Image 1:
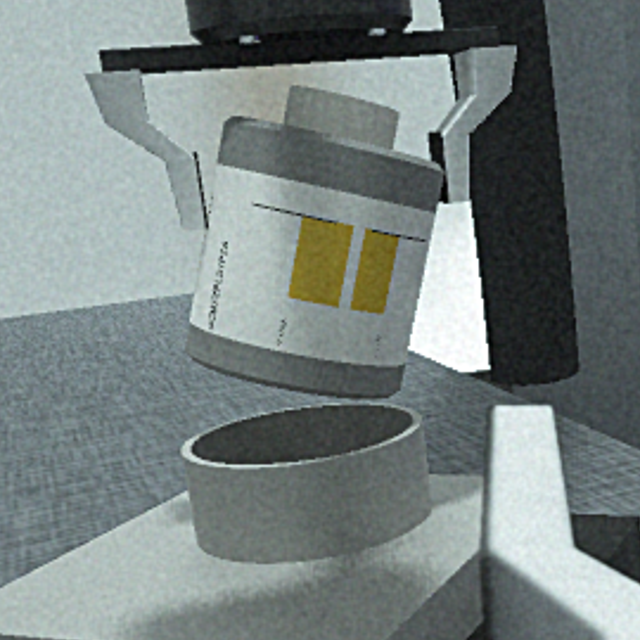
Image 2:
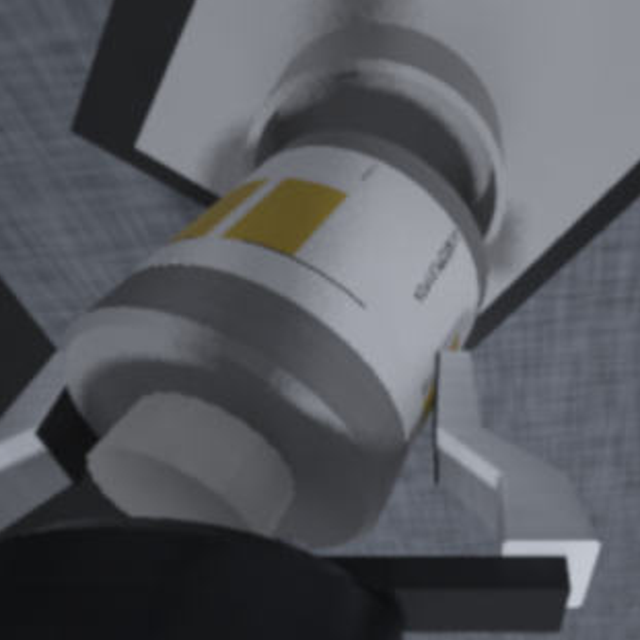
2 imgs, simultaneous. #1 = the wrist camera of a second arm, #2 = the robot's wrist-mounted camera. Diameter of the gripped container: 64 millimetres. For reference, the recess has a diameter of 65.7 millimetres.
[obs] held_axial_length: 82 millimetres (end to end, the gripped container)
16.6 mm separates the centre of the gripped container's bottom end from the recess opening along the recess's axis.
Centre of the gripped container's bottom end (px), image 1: [294, 374]
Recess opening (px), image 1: [303, 431]
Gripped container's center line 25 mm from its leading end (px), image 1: [309, 292]
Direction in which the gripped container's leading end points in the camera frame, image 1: [-0.22, 0.96, 0.15]
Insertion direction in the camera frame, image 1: [0.08, 0.96, 0.26]
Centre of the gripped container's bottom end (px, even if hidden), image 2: [372, 248]
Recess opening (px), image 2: [377, 196]
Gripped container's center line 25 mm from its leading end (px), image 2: [328, 306]
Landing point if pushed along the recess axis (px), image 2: [378, 215]
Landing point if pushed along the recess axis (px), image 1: [301, 427]
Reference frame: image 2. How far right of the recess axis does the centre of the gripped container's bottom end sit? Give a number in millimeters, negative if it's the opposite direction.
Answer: 1
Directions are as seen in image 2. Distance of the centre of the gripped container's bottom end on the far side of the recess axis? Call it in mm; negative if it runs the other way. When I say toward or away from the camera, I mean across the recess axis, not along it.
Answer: 6
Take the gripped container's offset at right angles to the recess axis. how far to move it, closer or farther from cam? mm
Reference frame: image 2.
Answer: closer, 6 mm
